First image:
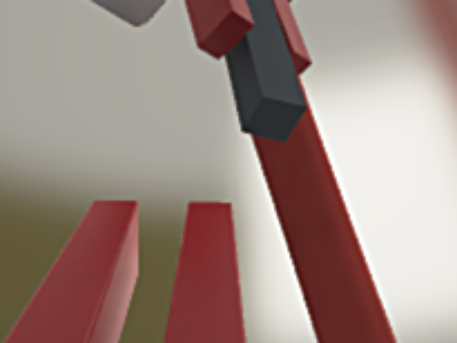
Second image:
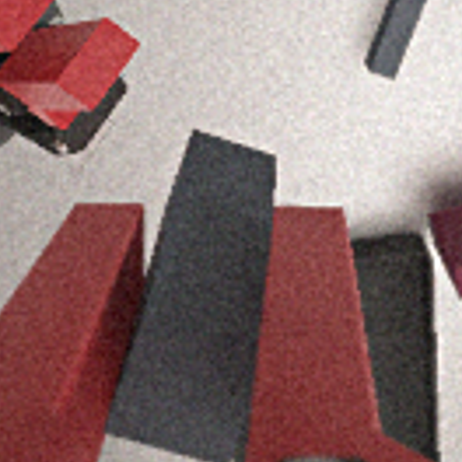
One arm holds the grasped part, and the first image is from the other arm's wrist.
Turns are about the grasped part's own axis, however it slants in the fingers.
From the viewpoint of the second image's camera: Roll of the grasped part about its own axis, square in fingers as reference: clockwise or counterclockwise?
Clockwise

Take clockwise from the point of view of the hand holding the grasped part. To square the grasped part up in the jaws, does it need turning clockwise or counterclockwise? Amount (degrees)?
18° counterclockwise

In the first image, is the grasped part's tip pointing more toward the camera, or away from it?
Toward
